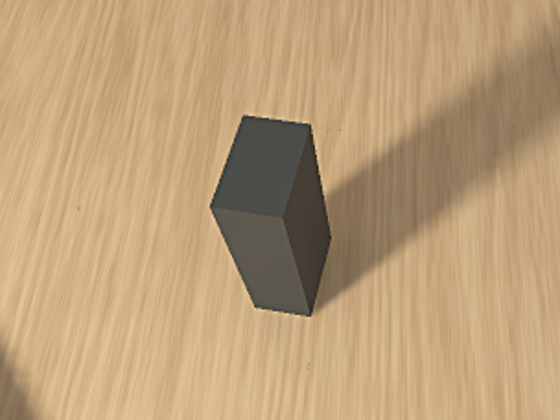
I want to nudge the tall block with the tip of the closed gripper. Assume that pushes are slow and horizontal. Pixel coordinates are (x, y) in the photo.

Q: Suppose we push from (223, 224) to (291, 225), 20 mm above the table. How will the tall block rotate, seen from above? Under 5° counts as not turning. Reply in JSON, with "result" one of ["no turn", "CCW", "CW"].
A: {"result": "CW"}
